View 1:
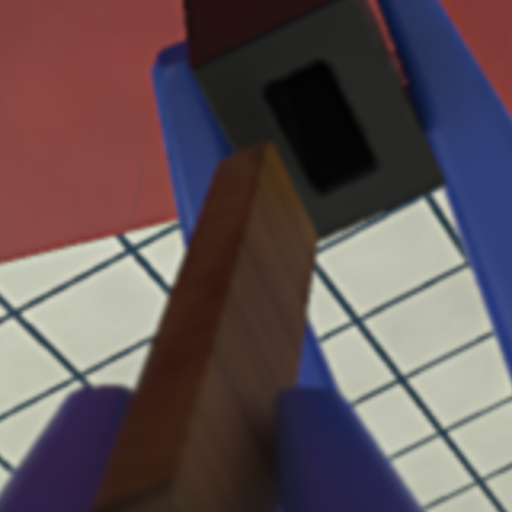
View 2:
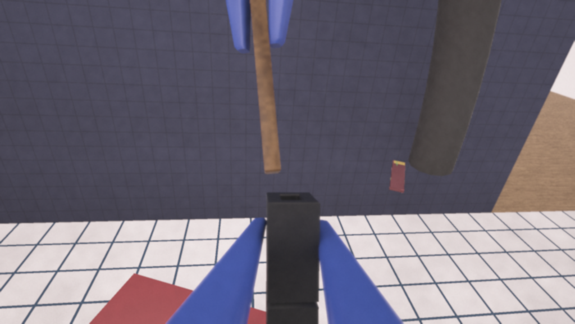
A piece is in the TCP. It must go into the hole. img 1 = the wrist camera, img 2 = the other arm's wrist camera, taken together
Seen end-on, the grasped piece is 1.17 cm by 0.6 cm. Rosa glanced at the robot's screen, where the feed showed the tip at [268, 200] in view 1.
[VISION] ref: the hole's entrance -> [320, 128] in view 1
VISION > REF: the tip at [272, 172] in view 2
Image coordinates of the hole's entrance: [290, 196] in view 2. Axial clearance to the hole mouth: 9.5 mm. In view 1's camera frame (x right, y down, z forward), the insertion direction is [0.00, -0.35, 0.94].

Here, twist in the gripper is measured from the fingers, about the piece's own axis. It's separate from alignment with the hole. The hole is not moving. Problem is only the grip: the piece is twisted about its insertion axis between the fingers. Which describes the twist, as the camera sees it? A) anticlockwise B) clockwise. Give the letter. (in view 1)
A

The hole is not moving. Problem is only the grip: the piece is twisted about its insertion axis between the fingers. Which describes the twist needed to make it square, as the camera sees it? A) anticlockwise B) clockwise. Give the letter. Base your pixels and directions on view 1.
B

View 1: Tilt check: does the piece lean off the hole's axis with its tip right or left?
Right

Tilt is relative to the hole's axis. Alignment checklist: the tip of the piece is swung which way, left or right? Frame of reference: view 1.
right

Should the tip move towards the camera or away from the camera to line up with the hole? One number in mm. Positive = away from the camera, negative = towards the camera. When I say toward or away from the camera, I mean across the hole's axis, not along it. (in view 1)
-2

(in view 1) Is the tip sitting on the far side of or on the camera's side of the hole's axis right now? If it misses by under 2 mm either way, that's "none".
Far side

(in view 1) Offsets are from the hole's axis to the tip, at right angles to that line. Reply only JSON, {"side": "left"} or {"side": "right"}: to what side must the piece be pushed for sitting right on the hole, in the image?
{"side": "right"}

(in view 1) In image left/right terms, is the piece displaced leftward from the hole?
Yes

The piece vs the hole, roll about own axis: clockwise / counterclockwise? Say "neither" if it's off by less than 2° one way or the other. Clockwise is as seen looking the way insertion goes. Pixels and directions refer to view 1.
neither

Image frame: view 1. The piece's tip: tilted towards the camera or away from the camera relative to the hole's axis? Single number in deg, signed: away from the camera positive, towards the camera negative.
8

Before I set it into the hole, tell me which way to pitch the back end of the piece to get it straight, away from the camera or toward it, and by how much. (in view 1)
Away from the camera by 8°
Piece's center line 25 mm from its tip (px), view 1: [246, 287]
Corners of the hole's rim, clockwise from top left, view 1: [259, 90], [326, 58], [380, 164], [314, 195]
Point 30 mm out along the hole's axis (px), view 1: [354, 252]
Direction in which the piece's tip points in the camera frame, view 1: [0.15, -0.24, 0.96]
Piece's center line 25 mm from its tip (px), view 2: [267, 108]
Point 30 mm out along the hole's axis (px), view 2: [291, 118]
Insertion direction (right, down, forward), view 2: [-0.01, 1.00, 0.05]
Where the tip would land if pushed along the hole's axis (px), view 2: [272, 197]
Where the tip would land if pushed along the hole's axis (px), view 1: [261, 163]

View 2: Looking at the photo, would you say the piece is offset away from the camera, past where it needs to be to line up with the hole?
No

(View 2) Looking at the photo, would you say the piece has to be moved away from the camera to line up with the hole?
Yes
